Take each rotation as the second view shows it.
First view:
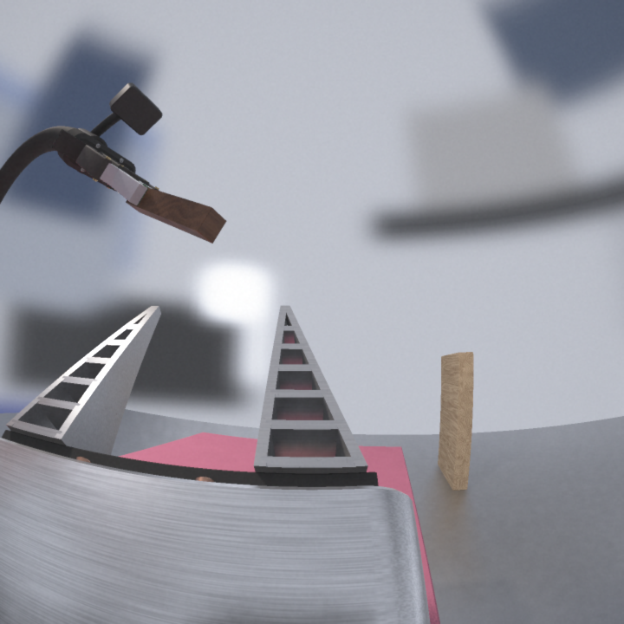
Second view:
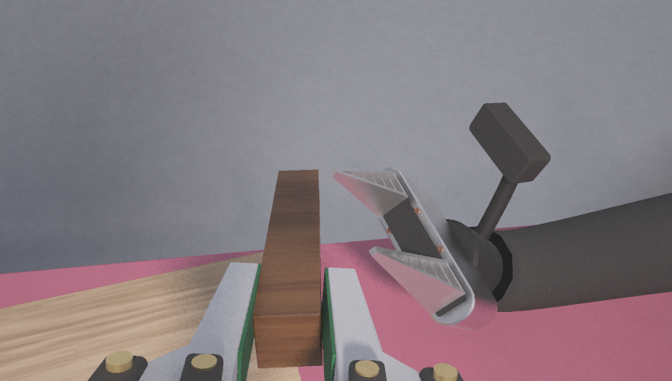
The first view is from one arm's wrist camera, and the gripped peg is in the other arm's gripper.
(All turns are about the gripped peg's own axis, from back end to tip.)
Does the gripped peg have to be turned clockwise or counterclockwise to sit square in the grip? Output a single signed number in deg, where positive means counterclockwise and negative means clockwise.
-6

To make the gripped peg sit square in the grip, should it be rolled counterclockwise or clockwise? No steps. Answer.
Clockwise
